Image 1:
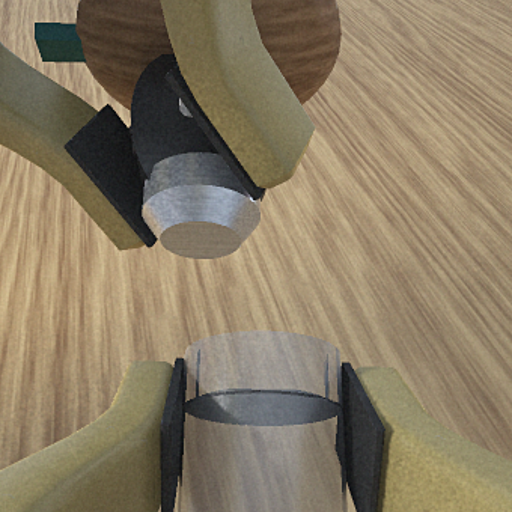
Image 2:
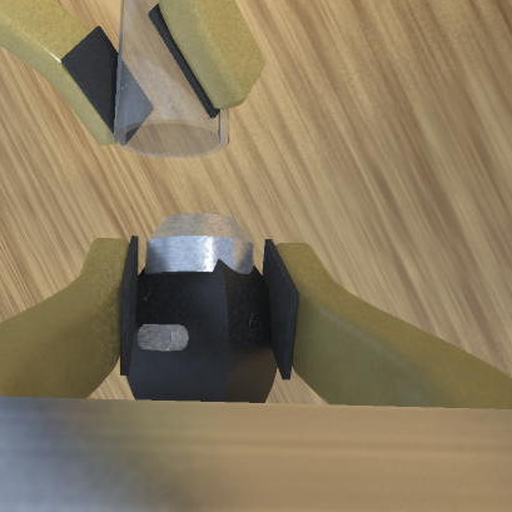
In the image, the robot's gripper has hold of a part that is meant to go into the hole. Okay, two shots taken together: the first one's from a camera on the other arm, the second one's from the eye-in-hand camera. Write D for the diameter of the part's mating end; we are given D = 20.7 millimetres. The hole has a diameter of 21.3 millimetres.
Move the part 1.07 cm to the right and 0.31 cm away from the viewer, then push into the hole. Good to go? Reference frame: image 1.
Yes. It's already straight, so go ahead.
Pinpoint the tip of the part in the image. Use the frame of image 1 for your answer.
(200, 241)
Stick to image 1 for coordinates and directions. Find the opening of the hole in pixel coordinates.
(261, 356)
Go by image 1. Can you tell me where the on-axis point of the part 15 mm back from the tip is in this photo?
(203, 167)
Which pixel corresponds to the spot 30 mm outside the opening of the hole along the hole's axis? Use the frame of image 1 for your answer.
(261, 199)
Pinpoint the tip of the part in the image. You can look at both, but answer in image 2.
(199, 220)
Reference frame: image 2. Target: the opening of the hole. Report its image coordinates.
(171, 141)
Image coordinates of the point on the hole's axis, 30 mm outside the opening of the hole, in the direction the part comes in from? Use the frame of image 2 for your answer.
(168, 277)
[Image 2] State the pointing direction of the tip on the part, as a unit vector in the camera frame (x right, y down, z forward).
[0.03, -0.98, 0.21]
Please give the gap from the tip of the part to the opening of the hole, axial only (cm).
1.95
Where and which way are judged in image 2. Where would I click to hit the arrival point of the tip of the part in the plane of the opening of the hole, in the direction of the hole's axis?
(201, 125)
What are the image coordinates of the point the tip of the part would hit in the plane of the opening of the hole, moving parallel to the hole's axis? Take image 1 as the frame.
(195, 349)
